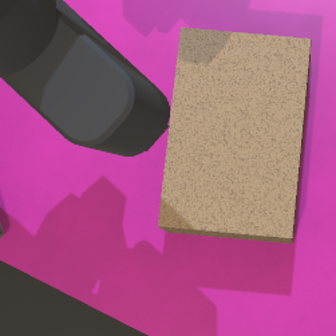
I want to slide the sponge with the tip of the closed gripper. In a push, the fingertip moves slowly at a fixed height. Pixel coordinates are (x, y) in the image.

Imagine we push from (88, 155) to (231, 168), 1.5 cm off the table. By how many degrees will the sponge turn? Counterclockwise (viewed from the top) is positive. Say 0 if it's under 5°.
35
